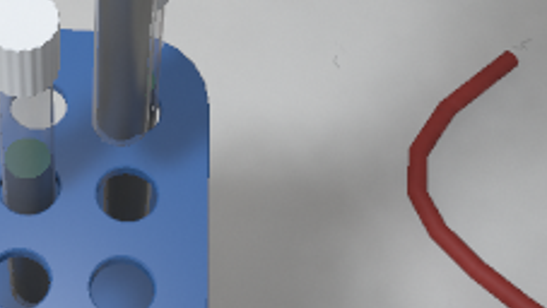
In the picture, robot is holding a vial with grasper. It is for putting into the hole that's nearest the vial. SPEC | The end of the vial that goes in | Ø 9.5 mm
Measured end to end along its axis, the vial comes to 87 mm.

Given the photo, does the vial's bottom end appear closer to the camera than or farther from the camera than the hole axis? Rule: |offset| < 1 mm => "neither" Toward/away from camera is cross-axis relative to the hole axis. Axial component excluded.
farther

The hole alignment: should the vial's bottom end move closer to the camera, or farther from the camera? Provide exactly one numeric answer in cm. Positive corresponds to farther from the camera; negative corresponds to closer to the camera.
-0.27
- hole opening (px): (127,193)
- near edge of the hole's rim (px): (126,220)
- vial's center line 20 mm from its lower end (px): (123,54)
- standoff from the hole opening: 1.77 cm
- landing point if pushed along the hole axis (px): (118,179)
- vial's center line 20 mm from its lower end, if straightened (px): (123,54)
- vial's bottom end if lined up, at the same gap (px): (130,138)
